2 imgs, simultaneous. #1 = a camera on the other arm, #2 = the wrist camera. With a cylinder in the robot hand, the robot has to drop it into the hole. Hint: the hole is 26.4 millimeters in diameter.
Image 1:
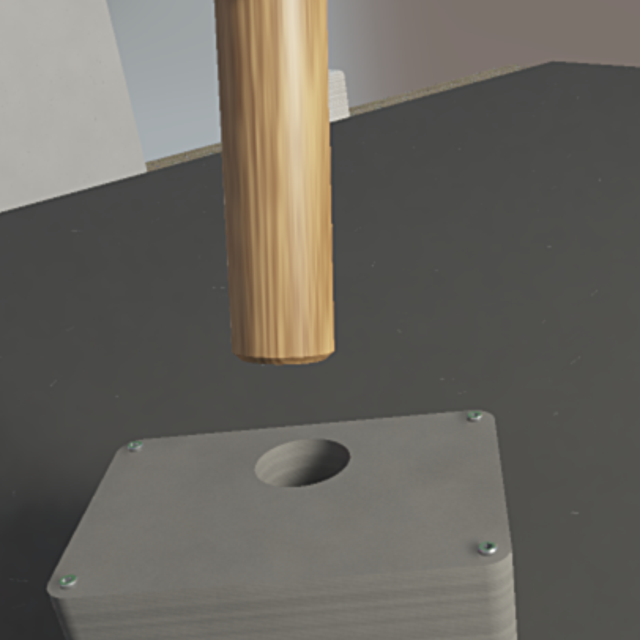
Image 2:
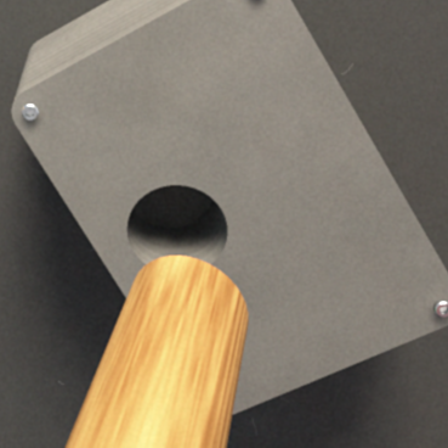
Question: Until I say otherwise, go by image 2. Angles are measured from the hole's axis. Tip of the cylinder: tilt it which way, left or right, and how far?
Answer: 17° to the left
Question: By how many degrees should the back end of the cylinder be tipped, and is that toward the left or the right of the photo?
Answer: 17°, toward the right.
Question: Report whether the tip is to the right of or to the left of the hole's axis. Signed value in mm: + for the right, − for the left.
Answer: 0.0
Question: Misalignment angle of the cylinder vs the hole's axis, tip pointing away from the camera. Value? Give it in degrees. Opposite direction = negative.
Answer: 0
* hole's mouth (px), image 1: (302, 462)
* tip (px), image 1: (283, 358)
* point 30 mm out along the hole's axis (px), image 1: (283, 361)
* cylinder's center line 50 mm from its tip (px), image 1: (276, 151)
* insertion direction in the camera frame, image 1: [0.10, 0.83, 0.54]
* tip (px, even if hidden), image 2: (189, 301)
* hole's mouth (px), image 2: (176, 230)
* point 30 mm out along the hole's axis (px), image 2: (189, 299)
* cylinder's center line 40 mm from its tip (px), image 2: (149, 439)
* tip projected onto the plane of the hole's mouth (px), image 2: (177, 230)
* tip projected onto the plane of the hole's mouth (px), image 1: (302, 462)
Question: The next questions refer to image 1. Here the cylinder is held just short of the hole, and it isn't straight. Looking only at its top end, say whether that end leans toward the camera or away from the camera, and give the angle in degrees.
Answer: Away from the camera, 14°
